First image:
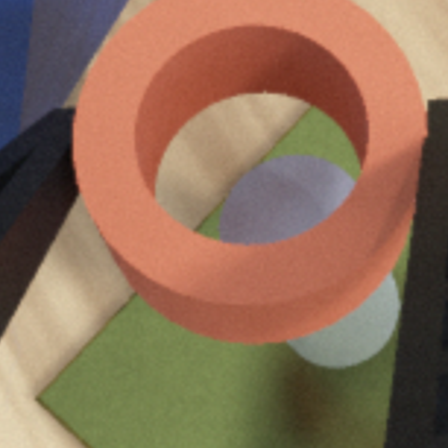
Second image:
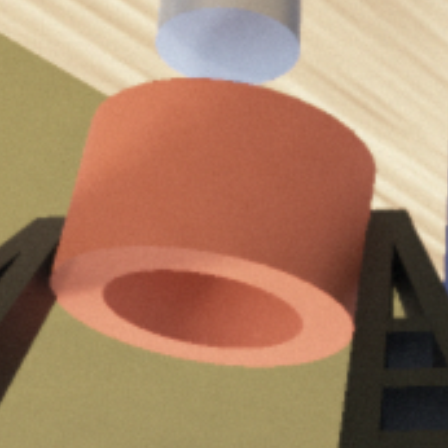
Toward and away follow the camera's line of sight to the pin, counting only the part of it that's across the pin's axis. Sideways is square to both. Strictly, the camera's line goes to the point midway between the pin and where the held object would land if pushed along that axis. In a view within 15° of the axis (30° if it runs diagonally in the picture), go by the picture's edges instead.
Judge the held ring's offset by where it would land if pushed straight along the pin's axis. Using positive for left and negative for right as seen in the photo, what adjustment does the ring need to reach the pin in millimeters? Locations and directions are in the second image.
+1 mm
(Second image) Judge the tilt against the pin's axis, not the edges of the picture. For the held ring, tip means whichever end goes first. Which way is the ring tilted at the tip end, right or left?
Right
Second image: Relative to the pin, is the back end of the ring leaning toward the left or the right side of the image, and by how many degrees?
Toward the left side, 7 degrees
